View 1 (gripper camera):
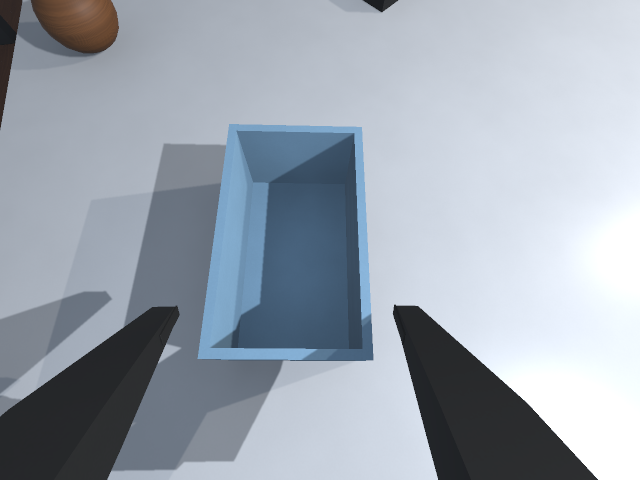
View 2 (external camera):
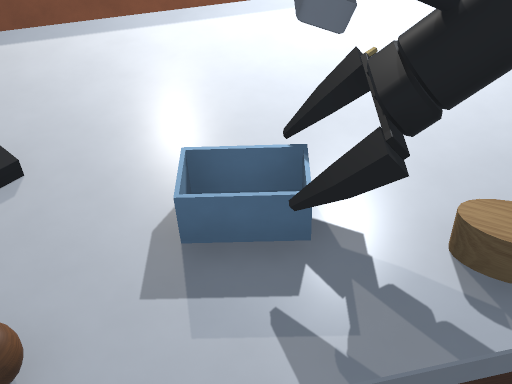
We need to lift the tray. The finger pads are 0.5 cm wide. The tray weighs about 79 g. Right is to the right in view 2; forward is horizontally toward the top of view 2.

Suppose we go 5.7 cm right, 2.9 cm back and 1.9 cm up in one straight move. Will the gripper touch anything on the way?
No.
